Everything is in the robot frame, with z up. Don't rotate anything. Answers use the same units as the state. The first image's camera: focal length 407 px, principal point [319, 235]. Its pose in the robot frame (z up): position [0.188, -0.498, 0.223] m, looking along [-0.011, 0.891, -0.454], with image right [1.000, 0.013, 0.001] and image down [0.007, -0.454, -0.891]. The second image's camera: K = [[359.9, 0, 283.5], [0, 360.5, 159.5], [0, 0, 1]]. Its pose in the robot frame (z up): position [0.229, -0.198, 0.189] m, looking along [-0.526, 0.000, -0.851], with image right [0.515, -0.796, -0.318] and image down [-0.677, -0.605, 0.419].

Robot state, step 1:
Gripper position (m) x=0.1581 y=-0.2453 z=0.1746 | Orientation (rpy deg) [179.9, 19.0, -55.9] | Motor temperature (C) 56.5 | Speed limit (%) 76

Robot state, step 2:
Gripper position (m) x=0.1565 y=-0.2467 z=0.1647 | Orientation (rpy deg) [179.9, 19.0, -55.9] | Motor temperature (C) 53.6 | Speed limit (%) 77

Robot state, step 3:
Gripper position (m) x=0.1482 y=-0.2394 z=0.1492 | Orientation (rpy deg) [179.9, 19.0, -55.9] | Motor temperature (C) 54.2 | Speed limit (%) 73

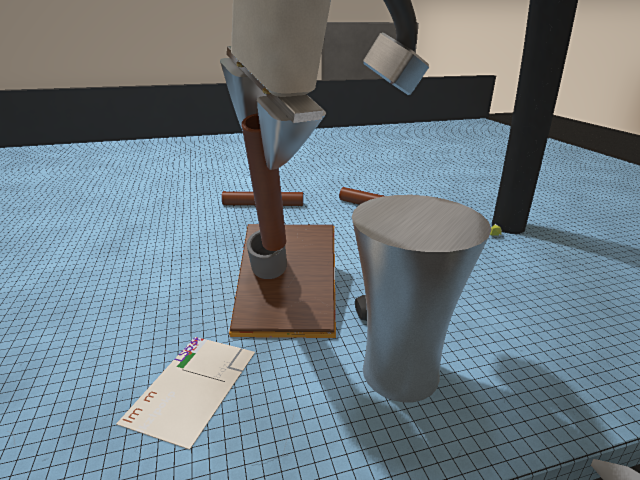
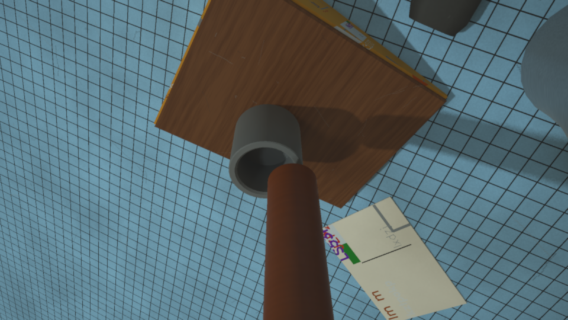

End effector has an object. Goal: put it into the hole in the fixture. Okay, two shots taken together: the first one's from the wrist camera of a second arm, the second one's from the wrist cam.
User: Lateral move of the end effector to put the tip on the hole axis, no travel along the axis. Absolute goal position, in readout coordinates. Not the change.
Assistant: x=0.1394 y=-0.2325 z=0.1521
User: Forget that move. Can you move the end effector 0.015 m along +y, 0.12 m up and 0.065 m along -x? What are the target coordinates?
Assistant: x=0.0832 y=-0.2244 z=0.2692
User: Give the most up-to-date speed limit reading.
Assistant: 73%
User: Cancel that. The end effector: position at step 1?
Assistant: x=0.1581 y=-0.2453 z=0.1746
